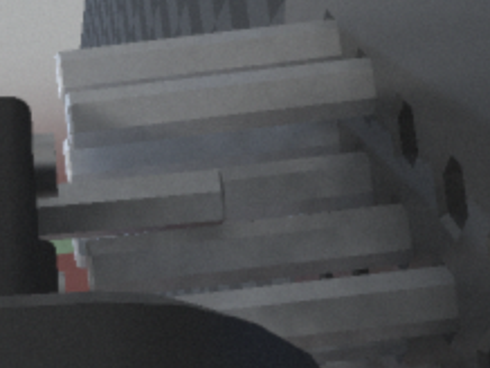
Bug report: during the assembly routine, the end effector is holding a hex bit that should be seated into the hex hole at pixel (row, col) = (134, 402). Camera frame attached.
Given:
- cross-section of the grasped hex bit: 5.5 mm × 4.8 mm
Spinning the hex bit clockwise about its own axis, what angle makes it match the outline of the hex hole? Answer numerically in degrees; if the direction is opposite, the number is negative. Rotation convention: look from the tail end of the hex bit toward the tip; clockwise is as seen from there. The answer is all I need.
-19
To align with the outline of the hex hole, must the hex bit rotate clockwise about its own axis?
No
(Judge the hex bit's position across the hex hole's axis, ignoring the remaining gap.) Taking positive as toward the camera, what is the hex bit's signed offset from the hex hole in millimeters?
-6.1 mm
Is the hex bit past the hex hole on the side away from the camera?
Yes
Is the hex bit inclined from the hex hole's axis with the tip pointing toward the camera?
Yes
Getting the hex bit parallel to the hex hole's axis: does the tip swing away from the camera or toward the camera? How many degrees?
Away, 5 degrees
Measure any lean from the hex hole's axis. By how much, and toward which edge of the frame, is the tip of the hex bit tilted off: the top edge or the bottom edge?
2° toward the bottom edge
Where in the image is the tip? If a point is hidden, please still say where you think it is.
[222, 197]
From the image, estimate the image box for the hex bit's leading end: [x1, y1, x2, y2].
[219, 169, 226, 225]
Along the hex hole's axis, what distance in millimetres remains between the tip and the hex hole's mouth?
15.2 mm
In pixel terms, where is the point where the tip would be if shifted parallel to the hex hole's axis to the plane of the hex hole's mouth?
[387, 178]
